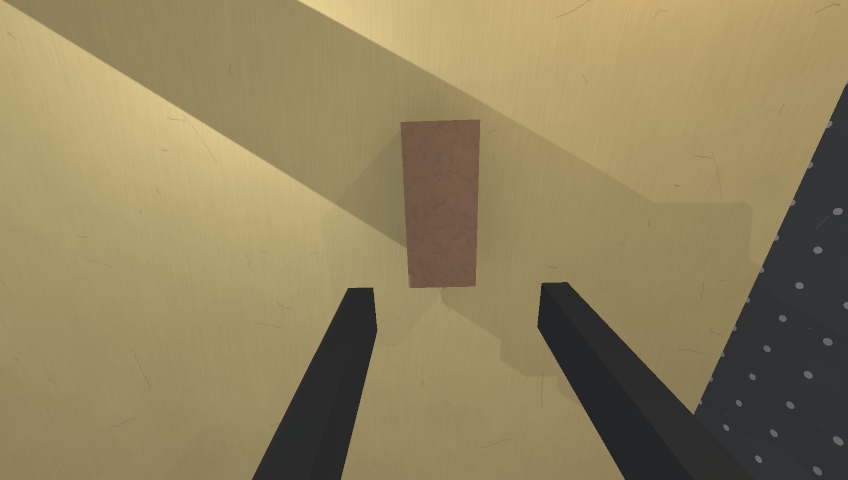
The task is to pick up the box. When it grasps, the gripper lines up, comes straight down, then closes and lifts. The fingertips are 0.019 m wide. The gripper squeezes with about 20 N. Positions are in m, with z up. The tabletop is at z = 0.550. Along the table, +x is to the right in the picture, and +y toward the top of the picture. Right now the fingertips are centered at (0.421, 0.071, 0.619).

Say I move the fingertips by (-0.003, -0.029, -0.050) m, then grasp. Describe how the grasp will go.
The fingers miss it, and close on air.

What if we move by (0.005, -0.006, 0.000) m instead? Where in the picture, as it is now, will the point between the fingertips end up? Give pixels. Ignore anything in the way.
(469, 320)

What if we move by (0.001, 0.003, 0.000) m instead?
(459, 300)

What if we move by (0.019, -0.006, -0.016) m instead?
(496, 299)

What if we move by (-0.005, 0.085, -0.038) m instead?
(444, 77)

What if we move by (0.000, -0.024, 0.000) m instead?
(454, 358)

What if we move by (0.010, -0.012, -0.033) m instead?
(470, 293)

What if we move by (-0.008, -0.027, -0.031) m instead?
(432, 321)

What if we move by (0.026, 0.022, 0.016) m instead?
(545, 273)
